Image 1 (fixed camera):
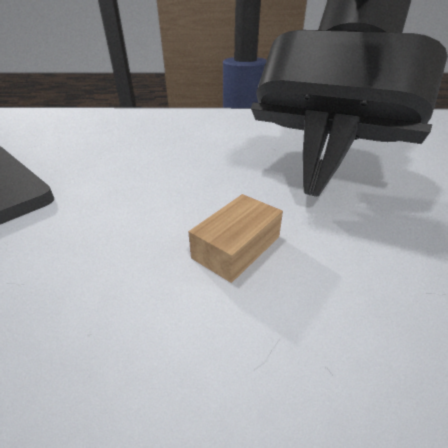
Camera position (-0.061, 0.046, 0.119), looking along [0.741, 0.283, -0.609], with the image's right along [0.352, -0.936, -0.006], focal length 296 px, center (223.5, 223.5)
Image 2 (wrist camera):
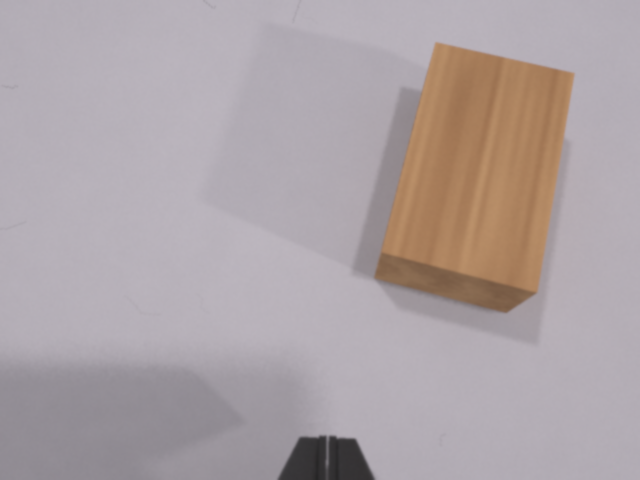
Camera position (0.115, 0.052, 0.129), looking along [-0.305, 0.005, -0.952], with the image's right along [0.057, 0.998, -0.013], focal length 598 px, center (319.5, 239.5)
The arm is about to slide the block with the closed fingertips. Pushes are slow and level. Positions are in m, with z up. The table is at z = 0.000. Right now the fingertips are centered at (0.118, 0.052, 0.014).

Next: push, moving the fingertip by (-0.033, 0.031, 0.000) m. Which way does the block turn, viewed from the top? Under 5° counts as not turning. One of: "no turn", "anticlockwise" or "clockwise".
anticlockwise
